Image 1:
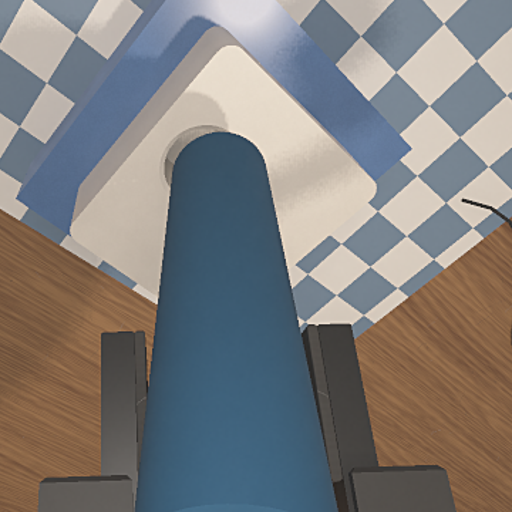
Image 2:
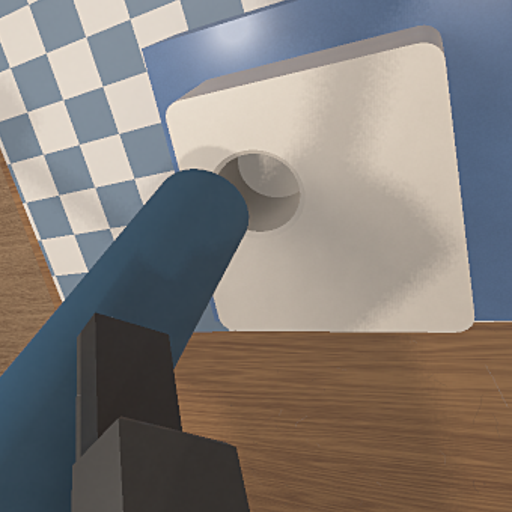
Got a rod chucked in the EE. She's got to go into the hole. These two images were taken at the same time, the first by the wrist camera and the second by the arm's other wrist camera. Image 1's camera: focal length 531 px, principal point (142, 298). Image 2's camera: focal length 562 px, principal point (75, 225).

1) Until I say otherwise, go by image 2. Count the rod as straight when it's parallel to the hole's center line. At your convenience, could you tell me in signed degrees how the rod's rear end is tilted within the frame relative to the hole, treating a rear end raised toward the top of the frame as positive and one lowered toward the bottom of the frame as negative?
-6.5°
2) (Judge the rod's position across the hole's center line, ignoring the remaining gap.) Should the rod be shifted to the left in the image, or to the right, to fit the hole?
It should be shifted to the right.
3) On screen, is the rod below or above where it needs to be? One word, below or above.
above
